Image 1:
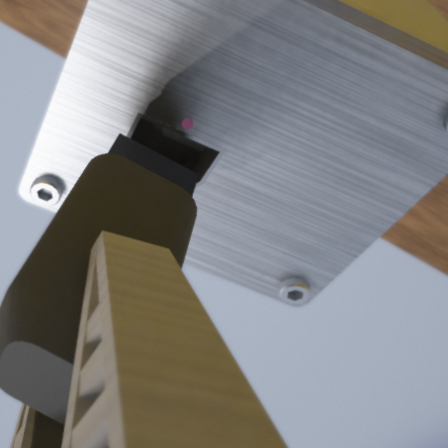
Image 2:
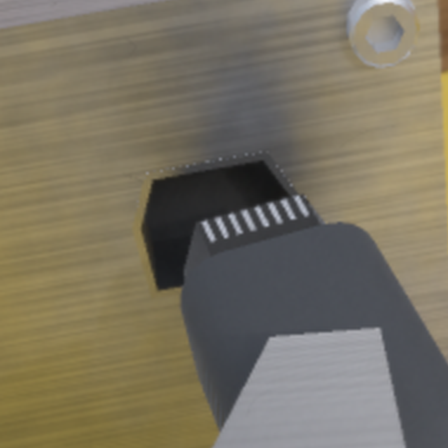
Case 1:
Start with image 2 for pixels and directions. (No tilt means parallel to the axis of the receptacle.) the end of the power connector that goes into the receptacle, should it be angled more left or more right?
right
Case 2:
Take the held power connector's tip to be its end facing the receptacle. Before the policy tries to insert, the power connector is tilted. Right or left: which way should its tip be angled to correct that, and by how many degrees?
Right, 9 degrees
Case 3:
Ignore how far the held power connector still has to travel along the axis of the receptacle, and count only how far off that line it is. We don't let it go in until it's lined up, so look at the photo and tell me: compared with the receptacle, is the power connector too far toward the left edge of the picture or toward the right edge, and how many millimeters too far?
Toward the right edge, 3.4 mm
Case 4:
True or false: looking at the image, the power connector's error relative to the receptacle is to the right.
True
